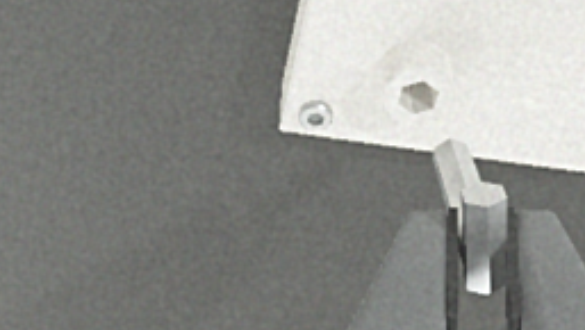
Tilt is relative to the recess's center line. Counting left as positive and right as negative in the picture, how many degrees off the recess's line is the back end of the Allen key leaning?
-4°

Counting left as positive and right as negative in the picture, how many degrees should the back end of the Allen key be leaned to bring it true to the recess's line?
4°

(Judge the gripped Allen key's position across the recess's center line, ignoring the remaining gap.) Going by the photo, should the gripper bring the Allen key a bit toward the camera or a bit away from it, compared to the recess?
A bit toward the camera, 11 mm.

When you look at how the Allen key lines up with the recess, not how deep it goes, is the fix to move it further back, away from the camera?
No

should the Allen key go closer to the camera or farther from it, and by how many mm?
closer to the camera, 11 mm

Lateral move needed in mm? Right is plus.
-4 mm

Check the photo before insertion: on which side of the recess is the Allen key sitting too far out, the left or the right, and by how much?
The right, 4 mm

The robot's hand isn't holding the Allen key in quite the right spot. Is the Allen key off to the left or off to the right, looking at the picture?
It's off to the right.

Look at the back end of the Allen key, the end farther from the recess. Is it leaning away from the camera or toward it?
Toward it

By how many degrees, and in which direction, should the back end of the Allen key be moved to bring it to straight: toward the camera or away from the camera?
12°, away from the camera

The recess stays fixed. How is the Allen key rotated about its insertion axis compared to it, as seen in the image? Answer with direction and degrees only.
counterclockwise 15 degrees

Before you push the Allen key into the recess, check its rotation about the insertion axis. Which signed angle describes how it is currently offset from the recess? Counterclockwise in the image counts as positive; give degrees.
+15°
